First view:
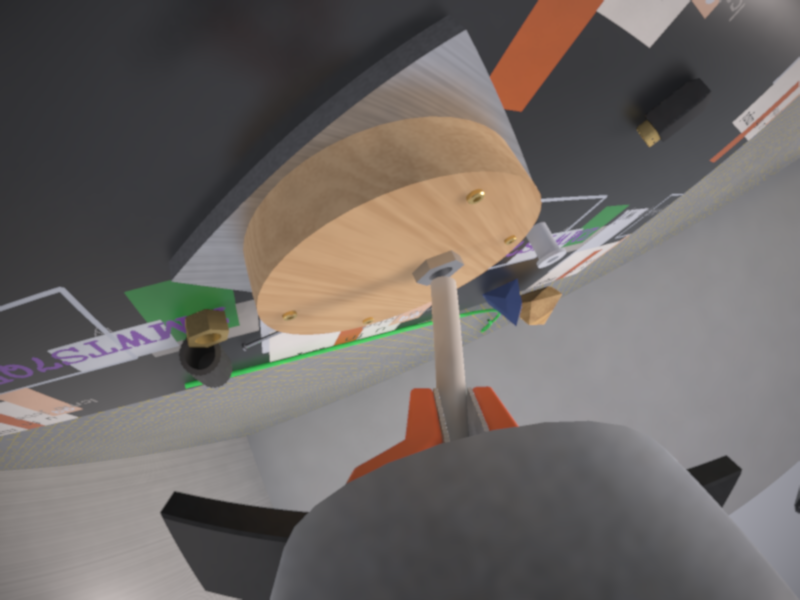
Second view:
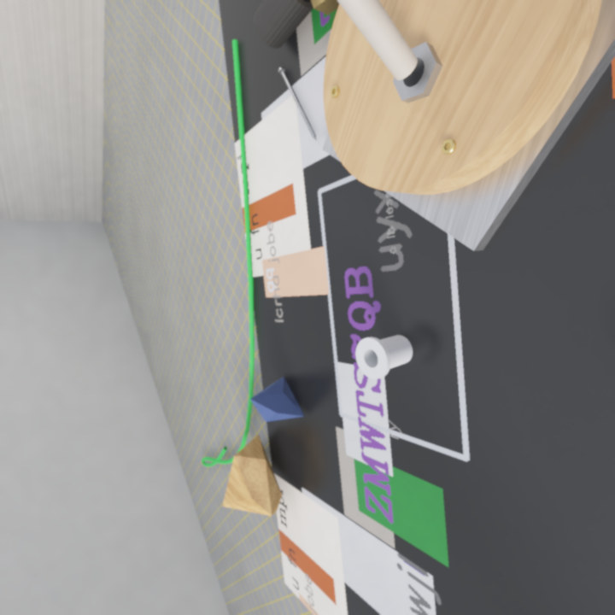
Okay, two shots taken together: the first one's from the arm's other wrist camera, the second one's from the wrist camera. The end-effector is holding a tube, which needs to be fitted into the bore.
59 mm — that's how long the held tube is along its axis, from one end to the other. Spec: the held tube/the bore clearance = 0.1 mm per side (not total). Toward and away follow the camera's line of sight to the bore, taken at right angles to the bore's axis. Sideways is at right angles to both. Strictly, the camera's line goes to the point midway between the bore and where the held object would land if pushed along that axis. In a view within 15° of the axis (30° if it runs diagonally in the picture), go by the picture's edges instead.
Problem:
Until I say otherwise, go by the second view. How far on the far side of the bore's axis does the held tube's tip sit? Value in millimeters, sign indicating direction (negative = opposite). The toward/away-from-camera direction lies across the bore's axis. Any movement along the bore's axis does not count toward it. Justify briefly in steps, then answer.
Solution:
The second view: tip at (405, 68), bore at (413, 72)
The first view: tip at (443, 283), bore at (440, 273)
Let g be the gap along the axis, d the offset away from the second view's camera, and s the offset downward in the second view
s ≈ -0.2 mm
In the second view it looks 2.5 mm out along the axis: 0.67 g + 0.74 d = 2.5
In the first view it looks 2.9 mm out along the axis: 0.95 g + 0.06 d + 0.29 s = 2.9
Solving: g = 3.1 mm, d = 0.6 mm
=> 0.6
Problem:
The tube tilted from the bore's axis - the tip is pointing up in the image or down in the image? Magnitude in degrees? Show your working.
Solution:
Tip at (405, 68)
20 mm back along its center line: (365, 11)
If it were straight, that would be at (358, 46)
The difference has a component of 36.1 px up in the image
At about 4.89 px/mm, that's 36.1 / 4.89 = 7.4 mm
Its rear end leans asin(7.4 / 20) = 22° that way, so its tip points down in the image
=> Down, 22 degrees
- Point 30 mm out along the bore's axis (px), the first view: (484, 369)
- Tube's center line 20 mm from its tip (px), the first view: (448, 347)
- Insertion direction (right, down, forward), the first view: [-0.37, -0.89, 0.28]
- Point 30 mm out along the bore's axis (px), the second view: (340, 39)
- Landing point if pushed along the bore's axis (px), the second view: (412, 71)
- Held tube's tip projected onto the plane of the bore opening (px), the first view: (438, 274)
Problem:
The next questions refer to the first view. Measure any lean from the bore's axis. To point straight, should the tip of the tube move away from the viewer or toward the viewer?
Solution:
toward
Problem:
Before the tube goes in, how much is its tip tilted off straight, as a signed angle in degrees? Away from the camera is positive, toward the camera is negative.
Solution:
+19°
